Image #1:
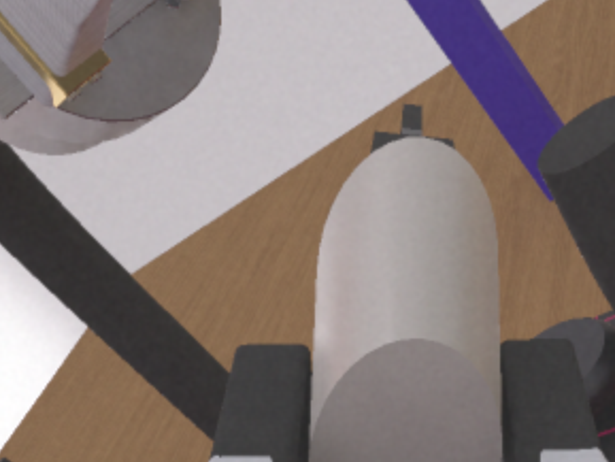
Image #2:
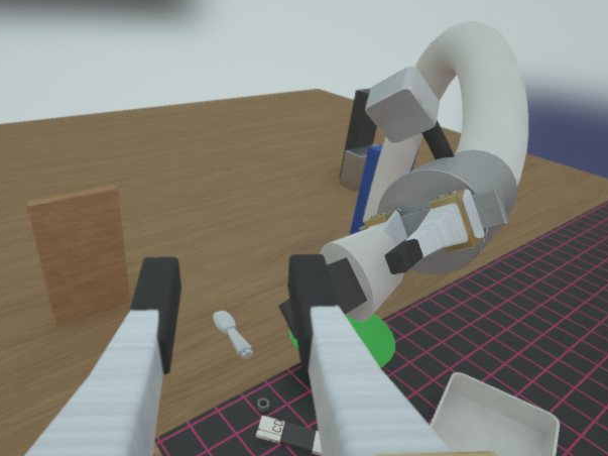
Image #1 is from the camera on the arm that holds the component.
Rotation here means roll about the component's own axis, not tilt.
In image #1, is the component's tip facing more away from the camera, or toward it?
away

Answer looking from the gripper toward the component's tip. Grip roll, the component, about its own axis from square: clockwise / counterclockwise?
clockwise
